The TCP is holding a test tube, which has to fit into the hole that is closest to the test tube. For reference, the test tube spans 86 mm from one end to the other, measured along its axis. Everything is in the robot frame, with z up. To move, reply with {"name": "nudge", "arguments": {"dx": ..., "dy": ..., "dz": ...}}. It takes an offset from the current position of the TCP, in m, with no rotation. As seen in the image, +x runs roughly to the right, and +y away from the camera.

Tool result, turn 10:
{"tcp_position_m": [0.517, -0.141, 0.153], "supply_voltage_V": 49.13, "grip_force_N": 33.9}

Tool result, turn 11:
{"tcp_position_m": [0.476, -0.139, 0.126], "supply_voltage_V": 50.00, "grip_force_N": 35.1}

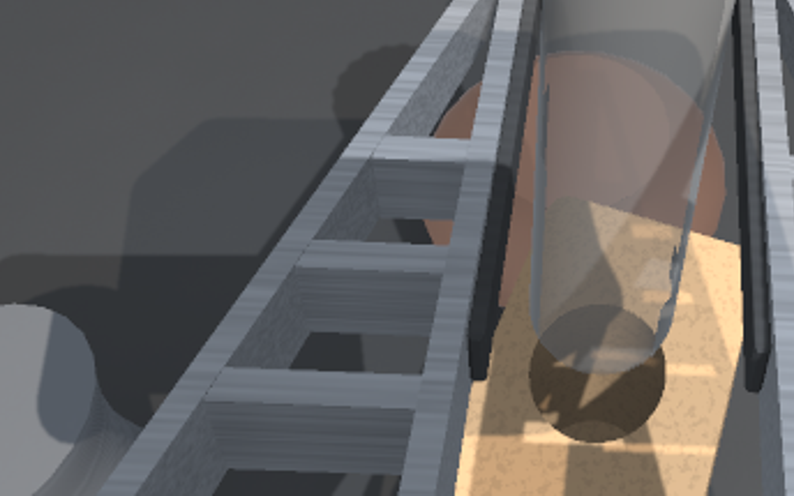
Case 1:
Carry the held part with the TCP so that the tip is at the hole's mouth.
{"name": "nudge", "arguments": {"dx": 0.000, "dy": 0.001, "dz": -0.020}}
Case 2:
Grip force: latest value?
35.1 N
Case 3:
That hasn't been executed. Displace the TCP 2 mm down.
{"name": "nudge", "arguments": {"dx": 0.000, "dy": 0.000, "dz": -0.002}}
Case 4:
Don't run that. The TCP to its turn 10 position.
{"name": "nudge", "arguments": {"dx": 0.041, "dy": -0.002, "dz": 0.027}}
